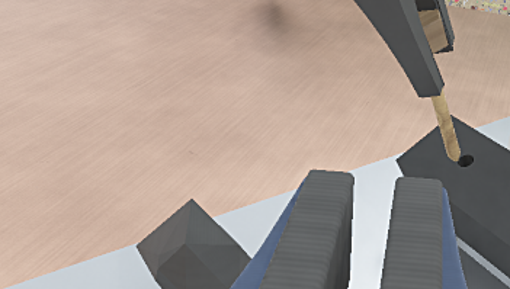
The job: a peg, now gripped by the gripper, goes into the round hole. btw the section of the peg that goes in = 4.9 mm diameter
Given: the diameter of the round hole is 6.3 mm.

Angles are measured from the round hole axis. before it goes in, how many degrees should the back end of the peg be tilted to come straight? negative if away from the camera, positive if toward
+12°
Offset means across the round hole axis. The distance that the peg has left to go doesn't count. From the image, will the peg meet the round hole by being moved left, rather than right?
No
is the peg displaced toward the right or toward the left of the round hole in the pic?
toward the left
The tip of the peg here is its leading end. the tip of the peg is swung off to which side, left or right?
left
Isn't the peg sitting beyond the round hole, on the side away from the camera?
No
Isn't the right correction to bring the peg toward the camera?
No
